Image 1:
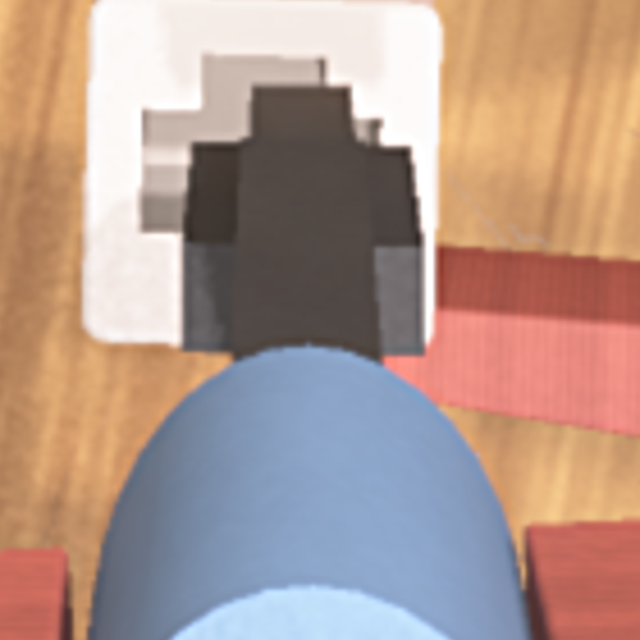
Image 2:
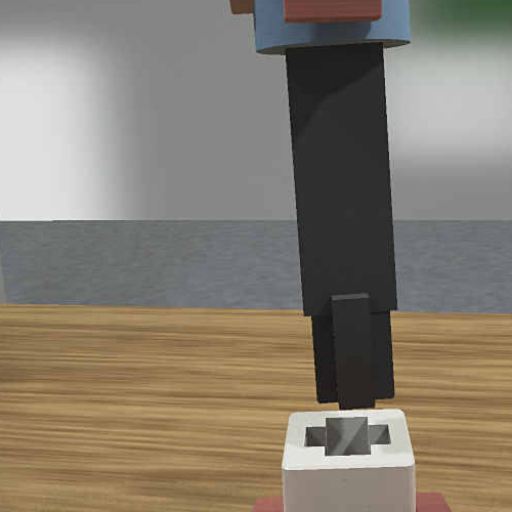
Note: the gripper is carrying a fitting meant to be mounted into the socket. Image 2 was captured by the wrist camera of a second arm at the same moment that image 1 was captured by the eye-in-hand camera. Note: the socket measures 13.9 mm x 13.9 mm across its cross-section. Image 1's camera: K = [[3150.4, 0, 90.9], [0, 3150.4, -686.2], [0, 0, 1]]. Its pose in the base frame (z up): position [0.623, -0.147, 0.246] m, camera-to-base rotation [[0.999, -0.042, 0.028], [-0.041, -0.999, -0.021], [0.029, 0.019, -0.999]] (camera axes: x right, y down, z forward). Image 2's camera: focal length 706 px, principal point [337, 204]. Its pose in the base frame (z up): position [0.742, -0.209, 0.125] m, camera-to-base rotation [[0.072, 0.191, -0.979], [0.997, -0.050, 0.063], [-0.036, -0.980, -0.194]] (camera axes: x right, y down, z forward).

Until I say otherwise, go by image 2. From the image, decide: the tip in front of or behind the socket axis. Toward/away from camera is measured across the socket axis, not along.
In front

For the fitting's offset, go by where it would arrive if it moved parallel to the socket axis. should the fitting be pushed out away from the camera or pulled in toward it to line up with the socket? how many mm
pushed out away from the camera, 2.1 mm

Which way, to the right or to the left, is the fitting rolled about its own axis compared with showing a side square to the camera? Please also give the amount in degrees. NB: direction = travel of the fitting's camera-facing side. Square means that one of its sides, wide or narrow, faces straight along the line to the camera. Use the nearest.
Right, 2°

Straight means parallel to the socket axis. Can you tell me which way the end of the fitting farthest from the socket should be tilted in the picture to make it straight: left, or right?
Right

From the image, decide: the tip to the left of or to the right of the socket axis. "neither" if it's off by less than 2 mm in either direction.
neither

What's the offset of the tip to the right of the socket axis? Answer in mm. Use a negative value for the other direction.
1.5

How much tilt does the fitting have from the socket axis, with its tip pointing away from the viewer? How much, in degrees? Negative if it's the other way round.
-1
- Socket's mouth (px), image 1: [261, 175]
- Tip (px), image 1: [301, 189]
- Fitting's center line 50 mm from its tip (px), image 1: [307, 593]
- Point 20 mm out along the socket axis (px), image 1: [266, 286]
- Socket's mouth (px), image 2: [347, 435]
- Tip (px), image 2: [355, 394]
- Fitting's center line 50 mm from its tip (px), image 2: [335, 80]
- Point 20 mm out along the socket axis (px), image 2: [343, 317]
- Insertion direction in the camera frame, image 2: [0.03, 0.99, 0.13]
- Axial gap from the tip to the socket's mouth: 7.8 mm
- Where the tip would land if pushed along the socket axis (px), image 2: [356, 440]
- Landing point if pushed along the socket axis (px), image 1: [297, 150]
